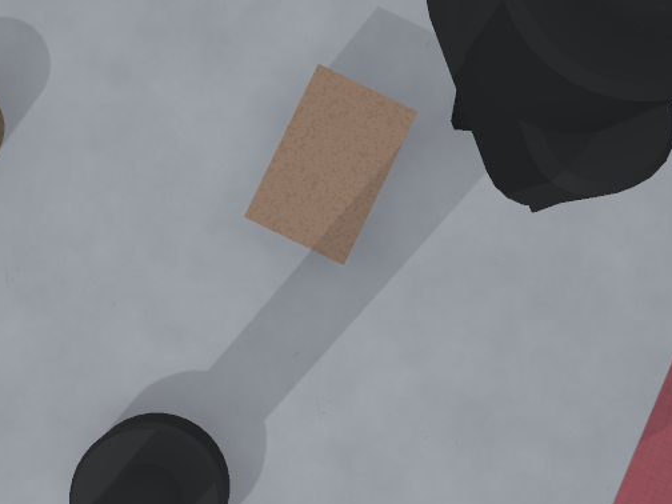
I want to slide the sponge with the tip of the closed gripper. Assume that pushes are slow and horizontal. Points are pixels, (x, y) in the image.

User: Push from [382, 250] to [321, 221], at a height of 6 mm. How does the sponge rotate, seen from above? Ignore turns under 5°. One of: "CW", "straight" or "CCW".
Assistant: CW
